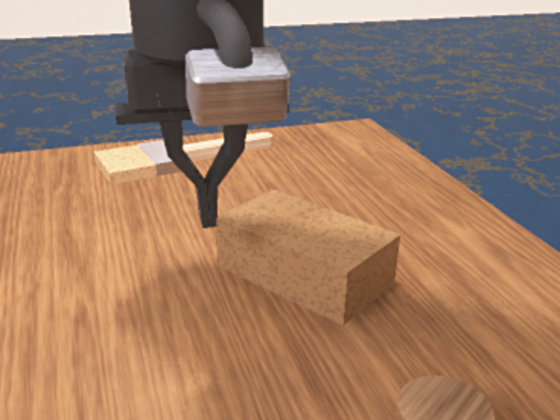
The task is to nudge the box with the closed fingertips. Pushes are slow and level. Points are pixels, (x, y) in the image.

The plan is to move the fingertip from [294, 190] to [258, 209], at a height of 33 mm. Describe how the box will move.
It slides, and turns counterclockwise by about 20° (seen from above).
